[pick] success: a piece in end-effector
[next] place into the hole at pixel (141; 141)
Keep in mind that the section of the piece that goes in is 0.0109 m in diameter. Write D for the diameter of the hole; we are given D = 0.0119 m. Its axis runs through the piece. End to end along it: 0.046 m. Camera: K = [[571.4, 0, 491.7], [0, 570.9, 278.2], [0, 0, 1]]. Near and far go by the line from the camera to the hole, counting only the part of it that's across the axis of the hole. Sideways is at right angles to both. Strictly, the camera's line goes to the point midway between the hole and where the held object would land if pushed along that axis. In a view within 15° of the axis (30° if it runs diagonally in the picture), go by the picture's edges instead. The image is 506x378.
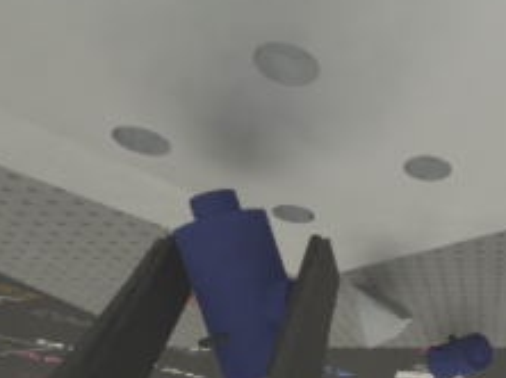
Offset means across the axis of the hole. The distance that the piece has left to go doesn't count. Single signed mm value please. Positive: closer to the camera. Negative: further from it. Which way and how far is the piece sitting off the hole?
-5.0

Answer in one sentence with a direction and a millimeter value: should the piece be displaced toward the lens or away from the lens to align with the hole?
It should be displaced 5.0 mm toward the lens.

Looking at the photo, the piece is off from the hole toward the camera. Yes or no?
No

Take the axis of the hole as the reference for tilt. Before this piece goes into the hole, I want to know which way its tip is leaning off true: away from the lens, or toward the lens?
Toward the lens

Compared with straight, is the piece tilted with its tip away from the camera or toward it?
It's tilted with its tip toward the camera.

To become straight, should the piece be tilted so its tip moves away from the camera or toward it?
It should be tilted so its tip moves away from the camera.

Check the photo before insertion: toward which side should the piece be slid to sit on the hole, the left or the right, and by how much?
The left, 16.3 mm

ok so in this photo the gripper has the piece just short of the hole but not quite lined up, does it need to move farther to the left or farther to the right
farther to the left

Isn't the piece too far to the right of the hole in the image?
Yes

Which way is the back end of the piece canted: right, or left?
It's canted right.

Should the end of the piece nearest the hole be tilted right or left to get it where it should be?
right
